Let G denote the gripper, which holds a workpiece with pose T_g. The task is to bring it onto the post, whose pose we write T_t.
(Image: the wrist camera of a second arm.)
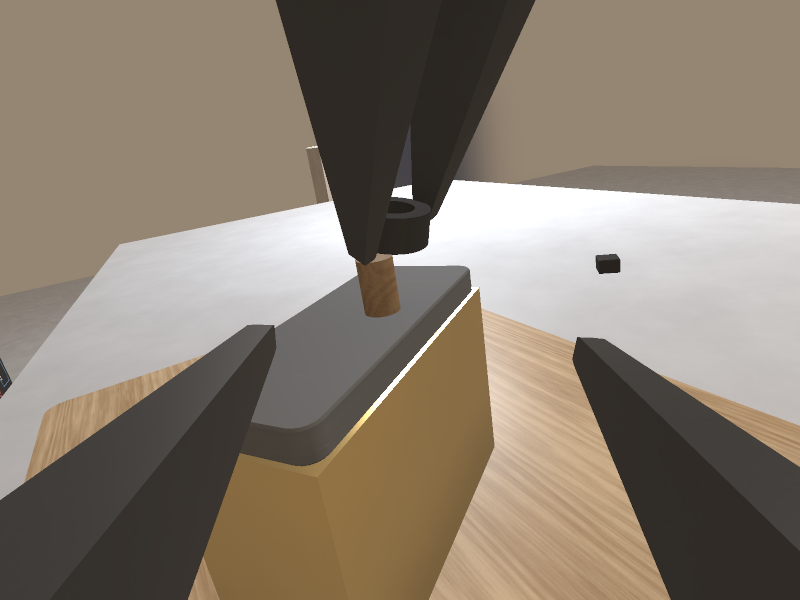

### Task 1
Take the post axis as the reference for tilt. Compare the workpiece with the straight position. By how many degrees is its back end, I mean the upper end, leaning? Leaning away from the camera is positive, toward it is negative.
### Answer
-8°
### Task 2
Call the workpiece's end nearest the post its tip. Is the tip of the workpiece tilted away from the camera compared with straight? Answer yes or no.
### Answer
yes
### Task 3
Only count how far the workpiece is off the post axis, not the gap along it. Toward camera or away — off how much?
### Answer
9 mm toward the camera.
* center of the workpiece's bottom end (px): (390, 241)
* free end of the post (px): (373, 257)
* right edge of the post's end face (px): (392, 254)
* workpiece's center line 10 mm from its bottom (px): (392, 209)
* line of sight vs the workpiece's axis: 70°
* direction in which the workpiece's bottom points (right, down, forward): [-0.05, 0.89, 0.45]
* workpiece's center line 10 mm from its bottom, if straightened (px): (385, 208)
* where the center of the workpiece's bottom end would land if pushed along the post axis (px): (394, 261)
